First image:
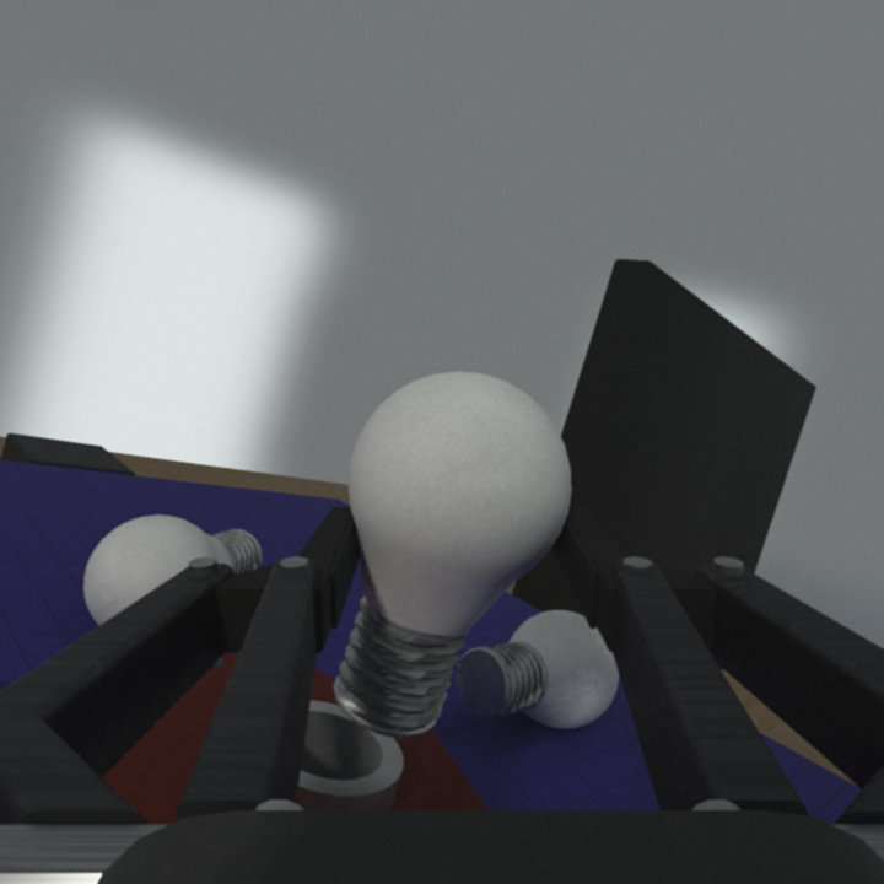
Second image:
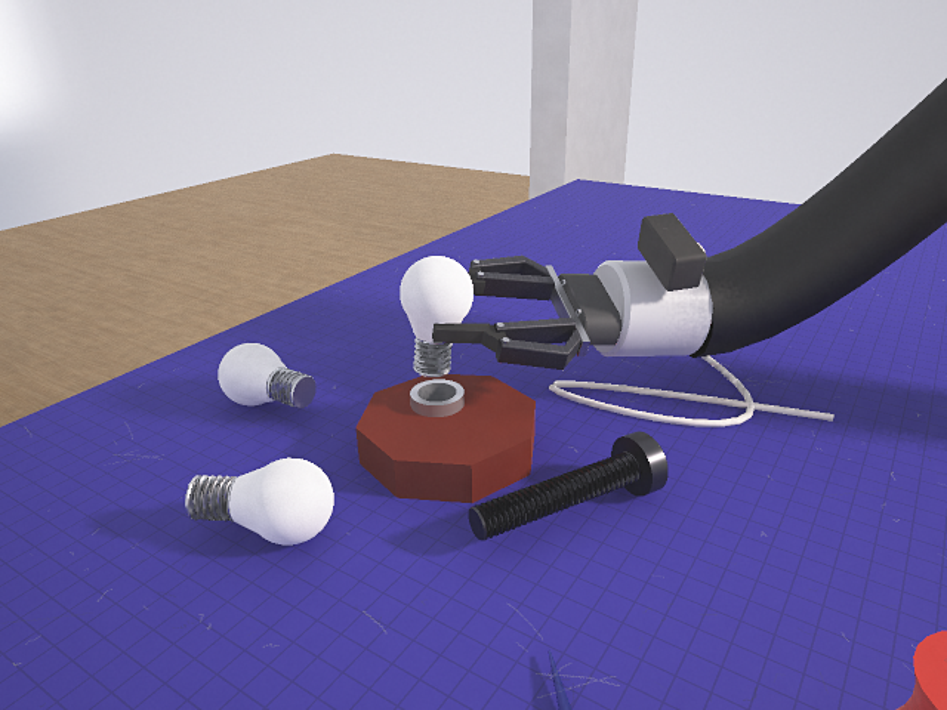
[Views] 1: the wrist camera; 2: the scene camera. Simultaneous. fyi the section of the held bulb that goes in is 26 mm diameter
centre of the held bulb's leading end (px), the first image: [385, 703]
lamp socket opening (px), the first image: [327, 742]
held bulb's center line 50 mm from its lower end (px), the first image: [451, 506]
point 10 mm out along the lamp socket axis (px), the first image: [339, 702]
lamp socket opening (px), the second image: [437, 392]
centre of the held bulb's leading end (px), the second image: [431, 369]
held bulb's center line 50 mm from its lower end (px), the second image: [436, 301]
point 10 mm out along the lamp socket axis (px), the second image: [436, 379]
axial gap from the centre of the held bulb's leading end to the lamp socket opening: 1.2 cm
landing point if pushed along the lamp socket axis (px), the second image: [432, 385]
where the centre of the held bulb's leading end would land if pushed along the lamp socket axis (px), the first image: [370, 751]
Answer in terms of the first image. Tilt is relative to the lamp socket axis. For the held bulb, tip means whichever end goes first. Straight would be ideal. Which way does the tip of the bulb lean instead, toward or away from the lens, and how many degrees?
Away from the lens, 6°
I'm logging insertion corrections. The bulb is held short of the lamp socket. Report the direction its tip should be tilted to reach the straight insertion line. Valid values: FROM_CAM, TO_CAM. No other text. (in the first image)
TO_CAM
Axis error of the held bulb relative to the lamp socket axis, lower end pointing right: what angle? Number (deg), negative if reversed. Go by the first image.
-1
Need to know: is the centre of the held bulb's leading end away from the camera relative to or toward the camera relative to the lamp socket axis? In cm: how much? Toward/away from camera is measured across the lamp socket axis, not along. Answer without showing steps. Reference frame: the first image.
away, 0.2 cm
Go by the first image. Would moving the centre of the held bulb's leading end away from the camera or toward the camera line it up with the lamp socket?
toward
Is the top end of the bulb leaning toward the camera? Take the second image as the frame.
No
